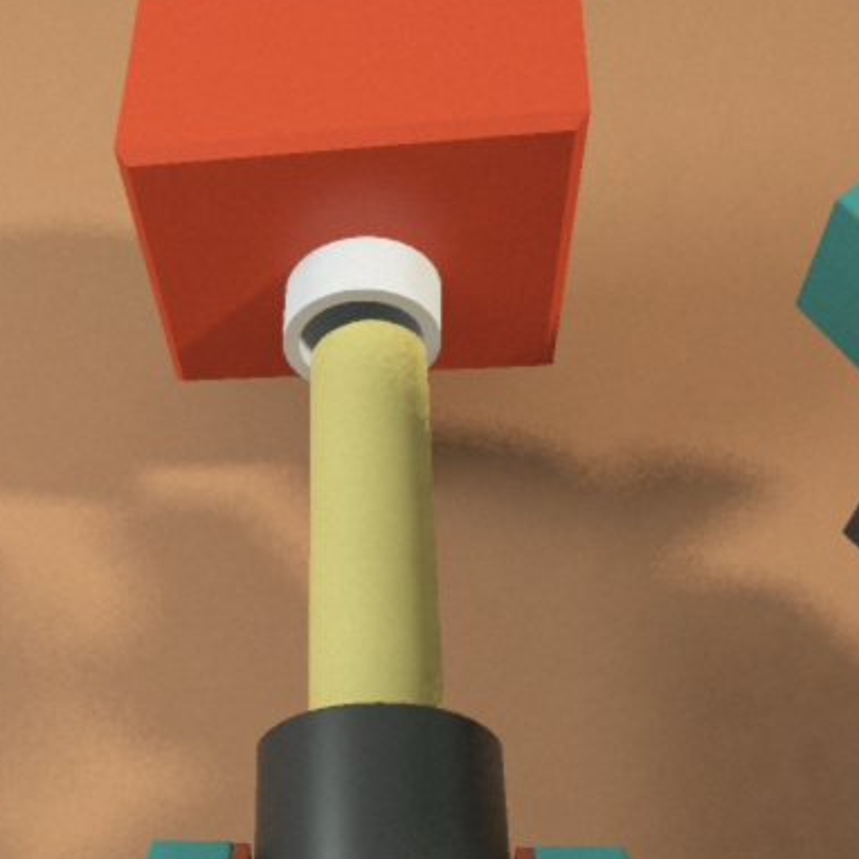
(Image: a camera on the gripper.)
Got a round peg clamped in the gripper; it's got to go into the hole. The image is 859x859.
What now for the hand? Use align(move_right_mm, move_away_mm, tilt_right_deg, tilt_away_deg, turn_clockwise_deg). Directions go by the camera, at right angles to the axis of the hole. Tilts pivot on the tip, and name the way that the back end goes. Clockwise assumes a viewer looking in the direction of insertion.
align(-0.9, 16.6, -2, 0, 0)
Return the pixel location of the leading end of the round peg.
(367, 347)
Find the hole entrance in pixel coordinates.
(361, 344)
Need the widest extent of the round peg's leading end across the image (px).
81 px
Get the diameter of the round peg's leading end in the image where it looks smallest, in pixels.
53 px
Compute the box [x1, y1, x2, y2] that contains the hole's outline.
[298, 300, 423, 383]
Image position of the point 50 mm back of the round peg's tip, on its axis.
(376, 729)
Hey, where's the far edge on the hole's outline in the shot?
(360, 383)
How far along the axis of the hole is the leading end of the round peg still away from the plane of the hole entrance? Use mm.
15 mm
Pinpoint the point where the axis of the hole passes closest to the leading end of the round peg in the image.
(358, 430)
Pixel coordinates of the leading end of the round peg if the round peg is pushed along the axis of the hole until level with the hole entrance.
(370, 256)
